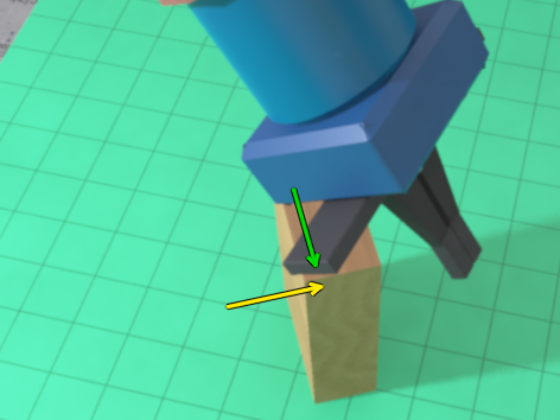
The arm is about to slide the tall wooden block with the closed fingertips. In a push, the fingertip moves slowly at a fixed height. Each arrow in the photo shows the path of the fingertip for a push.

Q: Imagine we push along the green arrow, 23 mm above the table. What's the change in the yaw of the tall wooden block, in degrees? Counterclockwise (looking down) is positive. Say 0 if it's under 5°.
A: 0
